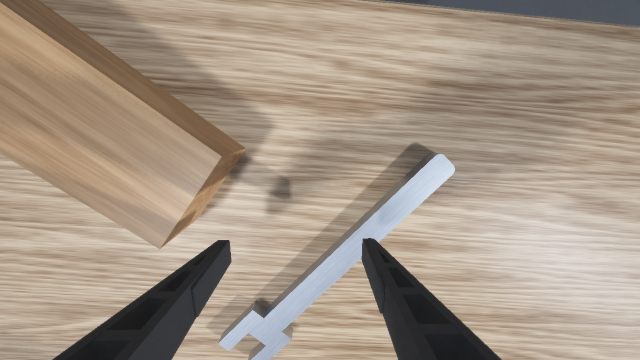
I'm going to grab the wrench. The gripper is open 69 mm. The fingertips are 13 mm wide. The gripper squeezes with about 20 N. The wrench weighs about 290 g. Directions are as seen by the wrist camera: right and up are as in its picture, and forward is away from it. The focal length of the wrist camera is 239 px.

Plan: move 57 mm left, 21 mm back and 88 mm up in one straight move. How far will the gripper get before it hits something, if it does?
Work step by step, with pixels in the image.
Path of the gripper's tip: (296, 250) to (162, 62)
Height above the table: 37 mm to 37 mm
After 22 mm, a finger hits the block at (186, 207).
Answer: About 22 mm

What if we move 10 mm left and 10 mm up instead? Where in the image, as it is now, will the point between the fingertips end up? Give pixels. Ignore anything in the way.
(278, 230)

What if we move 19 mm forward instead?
(300, 240)

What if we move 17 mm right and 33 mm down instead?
(329, 311)
